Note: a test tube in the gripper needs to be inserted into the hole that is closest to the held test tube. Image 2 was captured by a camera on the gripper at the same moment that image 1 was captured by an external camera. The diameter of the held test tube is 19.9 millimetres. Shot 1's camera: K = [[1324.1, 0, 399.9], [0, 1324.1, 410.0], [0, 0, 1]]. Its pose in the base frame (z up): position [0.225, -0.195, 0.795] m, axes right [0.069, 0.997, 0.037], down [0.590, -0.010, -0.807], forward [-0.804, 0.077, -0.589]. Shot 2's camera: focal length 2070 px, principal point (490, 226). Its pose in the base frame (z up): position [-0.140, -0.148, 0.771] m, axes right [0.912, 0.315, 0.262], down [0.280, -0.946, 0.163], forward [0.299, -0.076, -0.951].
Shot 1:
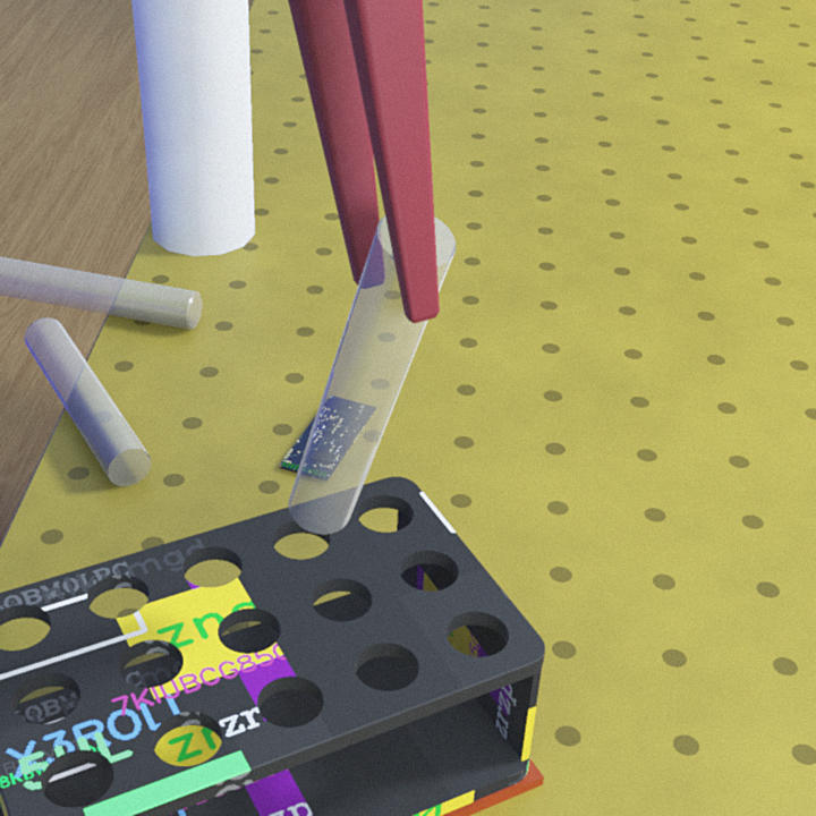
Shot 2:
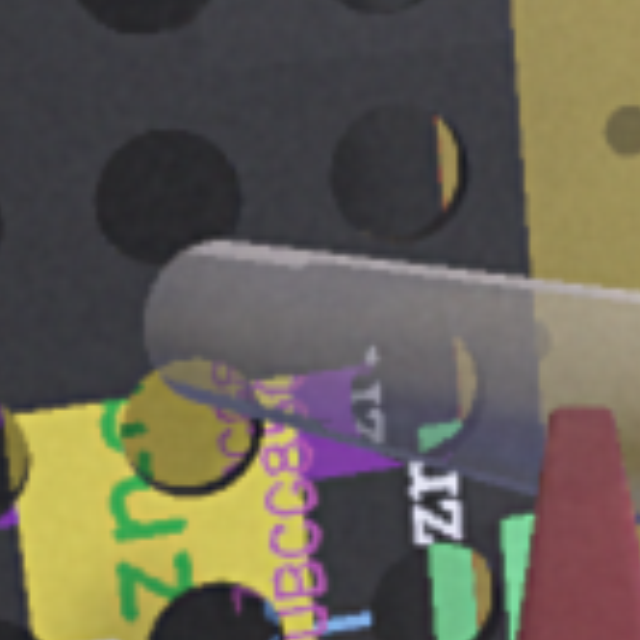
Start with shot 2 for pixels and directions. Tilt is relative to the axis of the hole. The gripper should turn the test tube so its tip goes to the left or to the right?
So the tip goes to the right.
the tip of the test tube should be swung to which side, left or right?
right
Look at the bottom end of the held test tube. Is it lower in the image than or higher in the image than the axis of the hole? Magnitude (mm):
8 mm lower
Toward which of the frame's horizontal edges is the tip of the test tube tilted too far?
Toward the bottom edge
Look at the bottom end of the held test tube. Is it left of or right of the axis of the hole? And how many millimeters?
1 mm right
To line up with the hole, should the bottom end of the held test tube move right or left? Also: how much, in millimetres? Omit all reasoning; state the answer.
1 mm left
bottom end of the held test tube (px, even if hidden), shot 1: (319, 509)
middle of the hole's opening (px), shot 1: (341, 599)
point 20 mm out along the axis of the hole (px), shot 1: (342, 555)
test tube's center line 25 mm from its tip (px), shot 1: (335, 463)
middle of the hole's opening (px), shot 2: (169, 201)
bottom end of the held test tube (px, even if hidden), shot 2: (216, 322)
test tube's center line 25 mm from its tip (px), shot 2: (315, 342)
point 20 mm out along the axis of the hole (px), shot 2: (186, 224)
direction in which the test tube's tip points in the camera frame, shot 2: [-0.55, -0.05, 0.83]
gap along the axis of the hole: 43 mm
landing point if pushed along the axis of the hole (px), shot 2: (174, 259)
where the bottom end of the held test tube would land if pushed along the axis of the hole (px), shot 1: (319, 607)
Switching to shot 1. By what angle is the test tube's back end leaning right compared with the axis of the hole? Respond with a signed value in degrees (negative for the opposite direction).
11.5
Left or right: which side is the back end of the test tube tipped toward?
Right
